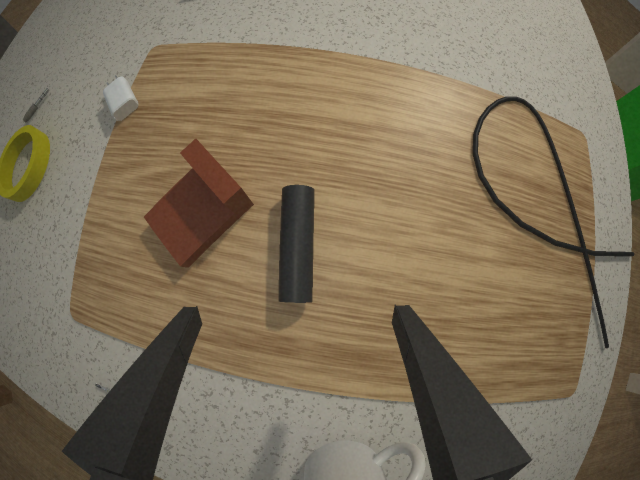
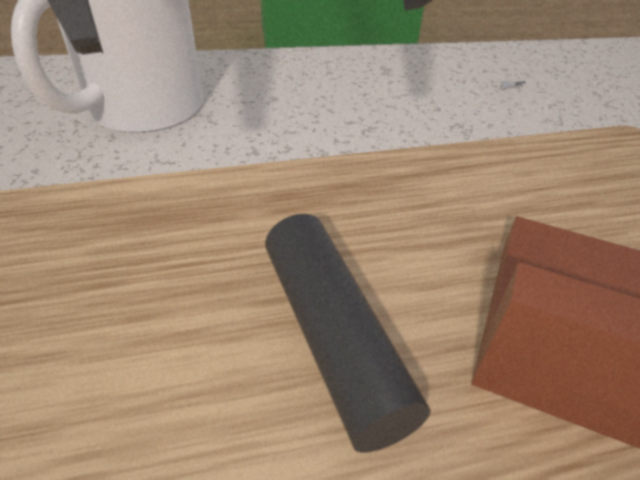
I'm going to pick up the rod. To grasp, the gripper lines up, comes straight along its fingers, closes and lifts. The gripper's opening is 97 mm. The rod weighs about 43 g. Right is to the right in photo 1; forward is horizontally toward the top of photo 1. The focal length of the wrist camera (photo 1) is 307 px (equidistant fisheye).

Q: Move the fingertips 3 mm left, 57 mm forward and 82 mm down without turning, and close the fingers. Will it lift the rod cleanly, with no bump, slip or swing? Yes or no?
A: Yes

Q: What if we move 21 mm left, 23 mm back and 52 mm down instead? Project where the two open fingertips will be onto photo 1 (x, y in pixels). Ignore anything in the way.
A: (199, 338) and (341, 340)

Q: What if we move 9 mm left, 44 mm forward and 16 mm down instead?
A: (197, 234) and (368, 231)
